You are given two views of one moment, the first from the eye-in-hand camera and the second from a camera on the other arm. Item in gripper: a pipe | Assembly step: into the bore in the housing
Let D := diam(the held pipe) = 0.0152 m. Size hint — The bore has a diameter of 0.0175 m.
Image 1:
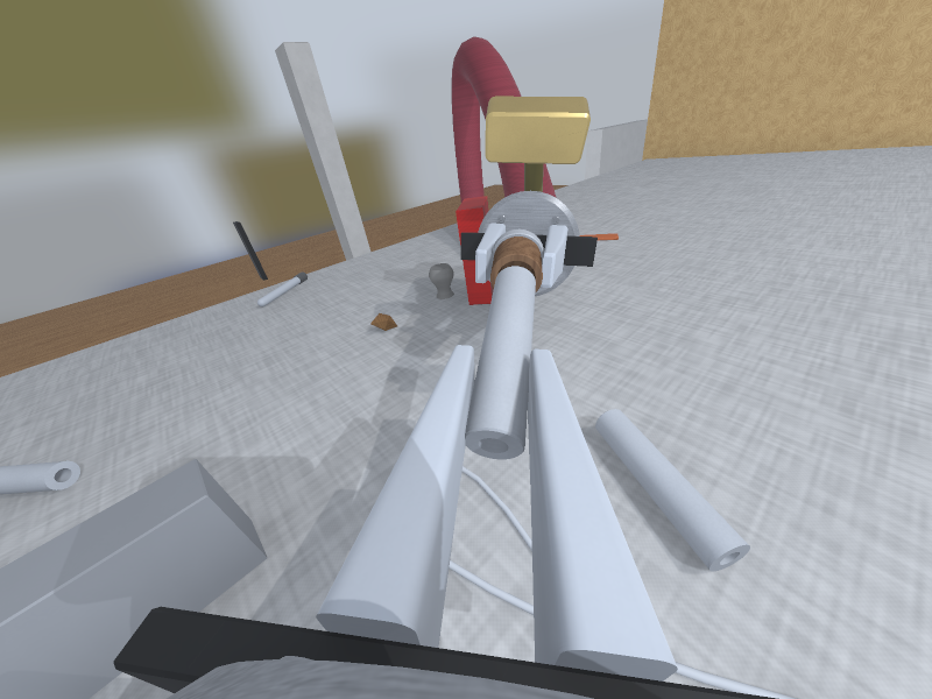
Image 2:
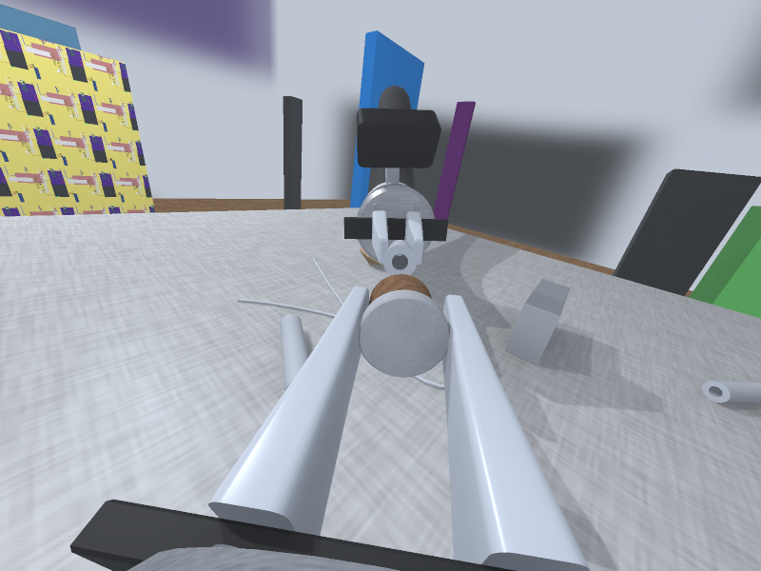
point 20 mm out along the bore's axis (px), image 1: (514, 301)
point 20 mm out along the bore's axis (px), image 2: (398, 286)
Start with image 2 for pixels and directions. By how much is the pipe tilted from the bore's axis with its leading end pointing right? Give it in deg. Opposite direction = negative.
-1
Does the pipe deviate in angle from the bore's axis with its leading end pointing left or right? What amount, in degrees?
left, 1°
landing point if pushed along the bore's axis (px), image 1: (516, 257)
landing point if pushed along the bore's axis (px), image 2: (402, 278)
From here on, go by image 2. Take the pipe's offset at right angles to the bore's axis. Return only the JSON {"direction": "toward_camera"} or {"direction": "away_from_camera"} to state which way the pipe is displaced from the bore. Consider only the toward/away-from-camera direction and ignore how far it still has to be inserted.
{"direction": "toward_camera"}
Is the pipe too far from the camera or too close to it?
Too close to the camera, by 10 mm.
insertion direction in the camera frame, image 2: [-0.02, 0.33, -0.94]
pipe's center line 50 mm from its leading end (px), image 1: (501, 389)
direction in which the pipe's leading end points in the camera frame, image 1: [0.18, -0.72, 0.67]
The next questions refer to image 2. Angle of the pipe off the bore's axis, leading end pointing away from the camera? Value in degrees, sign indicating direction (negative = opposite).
-8
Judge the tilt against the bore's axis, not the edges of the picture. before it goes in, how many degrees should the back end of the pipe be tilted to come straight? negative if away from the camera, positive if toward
+8°
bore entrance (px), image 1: (516, 278)
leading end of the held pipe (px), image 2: (400, 261)
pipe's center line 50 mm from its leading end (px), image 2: (399, 252)
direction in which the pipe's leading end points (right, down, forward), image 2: [-0.06, 0.20, -0.98]
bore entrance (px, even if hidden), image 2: (400, 303)
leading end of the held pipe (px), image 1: (515, 283)
